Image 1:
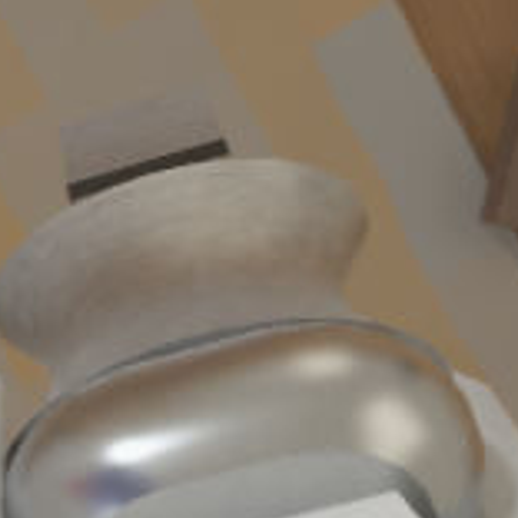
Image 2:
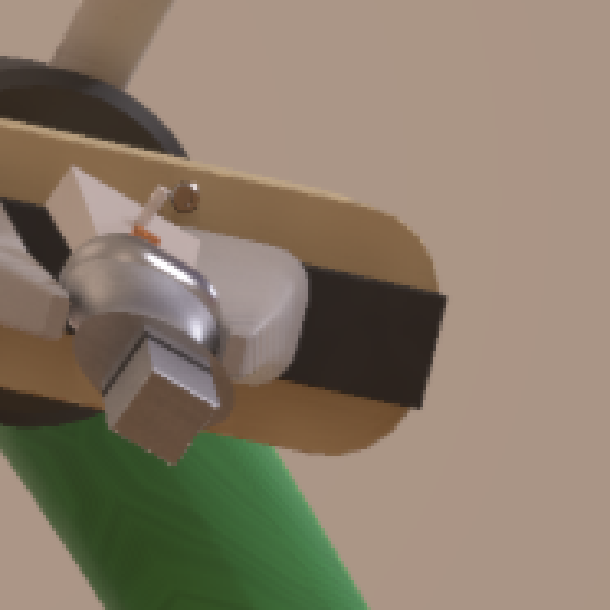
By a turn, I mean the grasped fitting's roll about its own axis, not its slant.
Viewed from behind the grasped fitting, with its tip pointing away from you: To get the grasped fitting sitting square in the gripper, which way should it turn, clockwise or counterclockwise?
clockwise
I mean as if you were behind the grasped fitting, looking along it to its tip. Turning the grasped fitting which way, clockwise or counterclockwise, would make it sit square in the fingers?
clockwise
